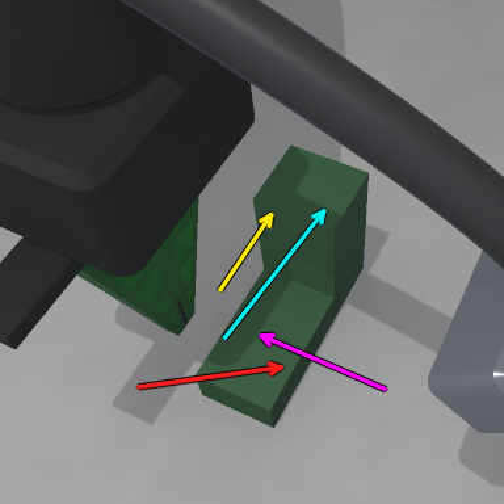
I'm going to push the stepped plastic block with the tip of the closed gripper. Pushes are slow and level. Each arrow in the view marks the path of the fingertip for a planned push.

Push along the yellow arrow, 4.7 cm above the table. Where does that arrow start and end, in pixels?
From (220, 290) to (271, 215)

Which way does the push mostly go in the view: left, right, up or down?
up

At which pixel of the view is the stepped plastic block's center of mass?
(298, 274)

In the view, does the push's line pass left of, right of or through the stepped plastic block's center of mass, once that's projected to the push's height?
Left of it

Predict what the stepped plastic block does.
It slides, and turns clockwise by about 15° (seen from above).
